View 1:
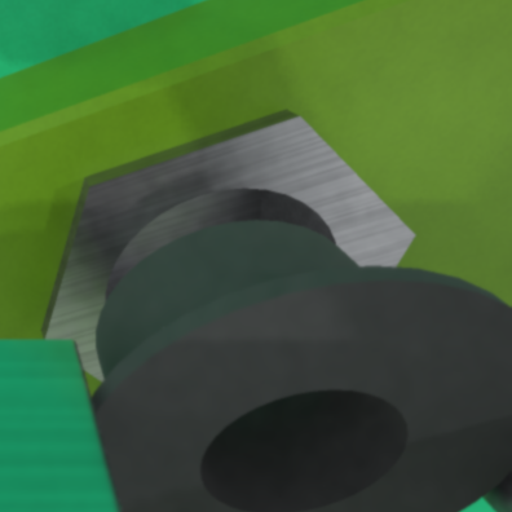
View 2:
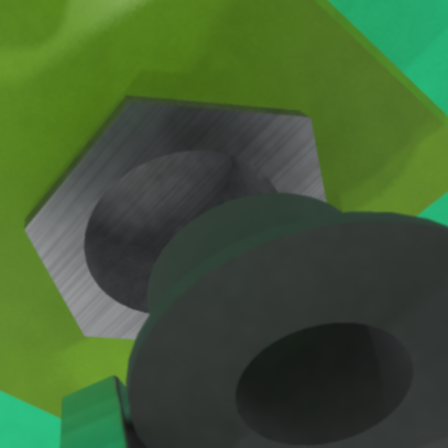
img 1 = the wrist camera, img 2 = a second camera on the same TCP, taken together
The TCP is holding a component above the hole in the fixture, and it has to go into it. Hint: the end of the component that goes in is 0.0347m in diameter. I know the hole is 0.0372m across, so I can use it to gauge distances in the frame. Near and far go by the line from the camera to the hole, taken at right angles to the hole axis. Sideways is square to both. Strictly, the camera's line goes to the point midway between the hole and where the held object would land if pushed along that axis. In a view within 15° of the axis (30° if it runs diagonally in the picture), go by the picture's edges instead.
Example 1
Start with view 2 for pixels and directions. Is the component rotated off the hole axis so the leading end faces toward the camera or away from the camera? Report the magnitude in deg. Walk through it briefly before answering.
Leading end at (255, 289)
10 mm back along its center line: (285, 334)
If it were straight, that would be at (286, 337)
The difference has a component of 3.2 px toward the camera
At about 4.93 px/mm, that's 3.2 / 4.93 = 0.6 mm
Its back end leans asin(0.6 / 10) = 3° that way, so its leading end points away from the camera
Final answer: 3° away
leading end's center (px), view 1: (223, 328)
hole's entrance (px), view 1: (219, 292)
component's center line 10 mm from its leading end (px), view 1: (258, 386)
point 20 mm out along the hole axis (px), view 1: (286, 383)
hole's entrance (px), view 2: (182, 241)
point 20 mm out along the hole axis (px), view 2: (222, 317)
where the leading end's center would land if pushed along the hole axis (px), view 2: (222, 239)
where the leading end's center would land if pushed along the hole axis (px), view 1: (184, 271)
